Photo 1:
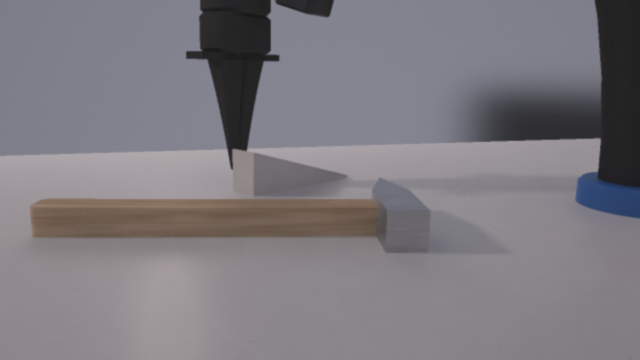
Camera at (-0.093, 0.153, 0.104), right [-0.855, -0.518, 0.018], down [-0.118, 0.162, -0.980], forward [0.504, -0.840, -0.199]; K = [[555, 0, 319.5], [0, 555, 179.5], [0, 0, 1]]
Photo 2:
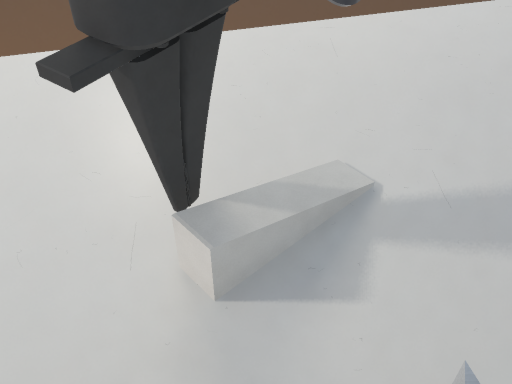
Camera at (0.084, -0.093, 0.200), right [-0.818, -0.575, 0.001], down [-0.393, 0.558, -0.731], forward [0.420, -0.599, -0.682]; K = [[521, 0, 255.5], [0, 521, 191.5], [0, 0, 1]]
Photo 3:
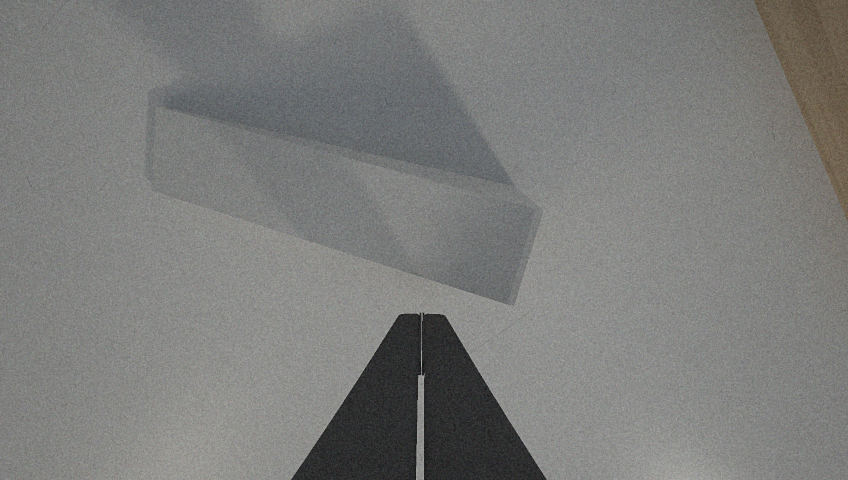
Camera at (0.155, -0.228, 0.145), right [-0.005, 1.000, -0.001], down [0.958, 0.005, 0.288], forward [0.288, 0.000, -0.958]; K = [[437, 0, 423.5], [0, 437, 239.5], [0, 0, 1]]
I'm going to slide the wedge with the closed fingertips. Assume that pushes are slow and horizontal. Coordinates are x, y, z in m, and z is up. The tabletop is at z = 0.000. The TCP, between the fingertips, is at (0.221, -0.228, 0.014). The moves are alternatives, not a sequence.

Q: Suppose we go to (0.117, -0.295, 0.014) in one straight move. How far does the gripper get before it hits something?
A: About 0.022 m

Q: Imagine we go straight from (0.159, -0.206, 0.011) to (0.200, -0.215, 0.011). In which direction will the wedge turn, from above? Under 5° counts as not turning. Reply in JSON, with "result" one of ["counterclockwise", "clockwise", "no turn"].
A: {"result": "clockwise"}

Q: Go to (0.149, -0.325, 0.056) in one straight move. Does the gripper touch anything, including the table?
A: No.

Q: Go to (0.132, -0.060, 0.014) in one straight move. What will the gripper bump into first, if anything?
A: The wedge

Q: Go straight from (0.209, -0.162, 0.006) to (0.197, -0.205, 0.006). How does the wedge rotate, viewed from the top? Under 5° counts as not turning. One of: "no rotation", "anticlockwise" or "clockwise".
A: no rotation

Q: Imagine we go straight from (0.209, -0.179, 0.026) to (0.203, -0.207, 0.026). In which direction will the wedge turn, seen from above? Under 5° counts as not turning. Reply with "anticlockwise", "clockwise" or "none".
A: none

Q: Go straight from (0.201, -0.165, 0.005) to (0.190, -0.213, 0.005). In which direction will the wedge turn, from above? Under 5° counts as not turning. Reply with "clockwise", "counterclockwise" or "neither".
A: neither

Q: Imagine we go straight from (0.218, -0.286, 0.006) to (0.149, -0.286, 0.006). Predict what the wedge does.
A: It slides, and turns clockwise by about 35° (seen from above).
